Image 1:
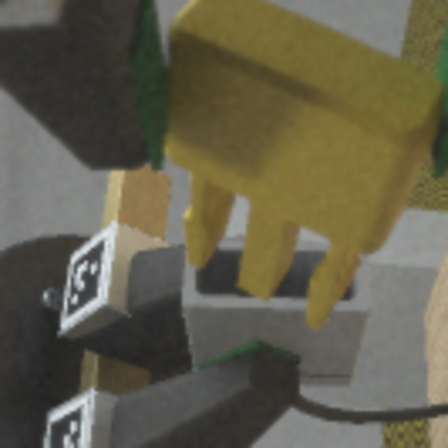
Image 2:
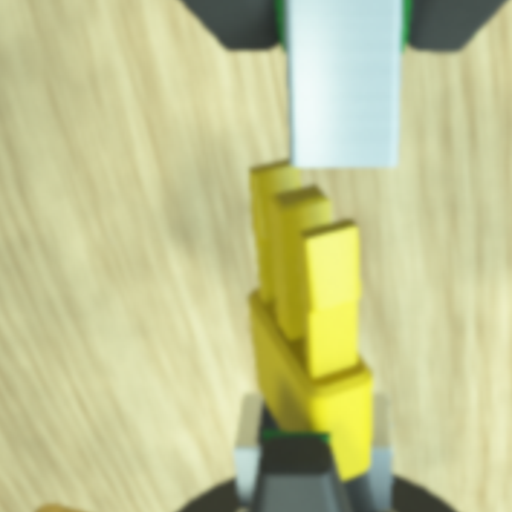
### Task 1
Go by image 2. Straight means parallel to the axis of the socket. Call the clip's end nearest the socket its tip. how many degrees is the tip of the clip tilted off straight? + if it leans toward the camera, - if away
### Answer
+5°

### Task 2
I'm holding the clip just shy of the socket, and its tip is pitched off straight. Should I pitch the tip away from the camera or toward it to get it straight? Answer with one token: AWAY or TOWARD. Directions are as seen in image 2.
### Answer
AWAY

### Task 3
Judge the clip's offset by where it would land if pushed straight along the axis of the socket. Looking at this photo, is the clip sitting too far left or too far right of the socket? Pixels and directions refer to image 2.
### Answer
It's sitting too far left.

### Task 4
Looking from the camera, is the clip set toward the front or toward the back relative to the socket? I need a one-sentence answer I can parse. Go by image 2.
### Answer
It is set toward the front.

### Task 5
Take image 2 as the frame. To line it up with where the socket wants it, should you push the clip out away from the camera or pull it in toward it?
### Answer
Push out

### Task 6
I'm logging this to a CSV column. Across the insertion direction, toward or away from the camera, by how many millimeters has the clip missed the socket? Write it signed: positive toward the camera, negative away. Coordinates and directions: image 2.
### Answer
1.3
